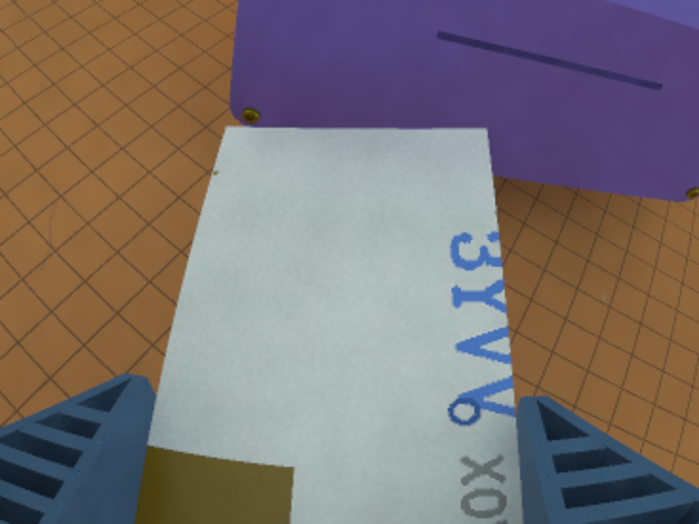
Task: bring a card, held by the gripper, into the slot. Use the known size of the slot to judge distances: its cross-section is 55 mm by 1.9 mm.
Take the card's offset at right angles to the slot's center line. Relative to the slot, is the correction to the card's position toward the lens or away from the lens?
Toward the lens

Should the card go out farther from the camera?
No

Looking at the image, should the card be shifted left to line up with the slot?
No

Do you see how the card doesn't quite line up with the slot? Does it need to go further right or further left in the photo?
It needs to go further right.

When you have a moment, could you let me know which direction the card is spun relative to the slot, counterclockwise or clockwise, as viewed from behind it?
Counterclockwise

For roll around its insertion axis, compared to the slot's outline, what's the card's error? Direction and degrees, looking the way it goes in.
Counterclockwise 16.0°
